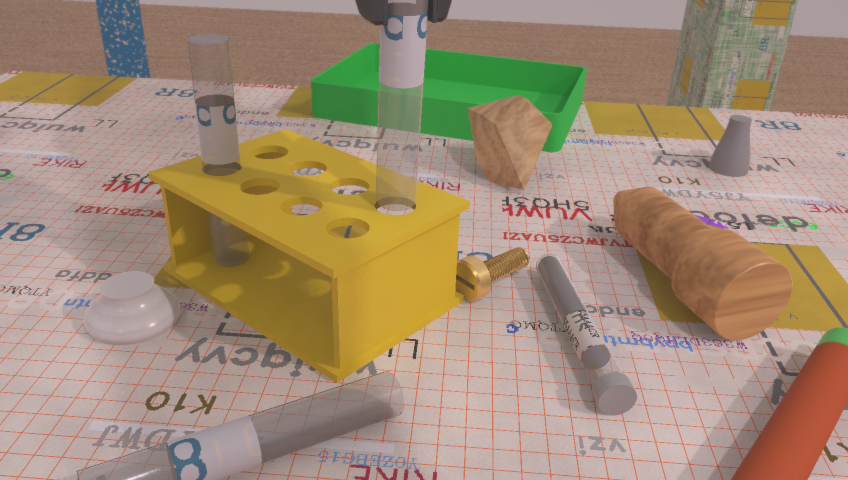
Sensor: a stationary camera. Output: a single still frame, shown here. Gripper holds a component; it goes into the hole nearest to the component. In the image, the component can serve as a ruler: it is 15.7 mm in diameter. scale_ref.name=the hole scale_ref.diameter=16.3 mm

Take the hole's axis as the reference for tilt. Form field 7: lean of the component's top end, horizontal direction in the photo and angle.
Right, 2°
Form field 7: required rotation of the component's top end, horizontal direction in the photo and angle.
Left, 2°
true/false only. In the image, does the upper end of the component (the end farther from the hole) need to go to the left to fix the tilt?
true
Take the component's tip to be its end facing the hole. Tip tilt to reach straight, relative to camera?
4° toward the camera.
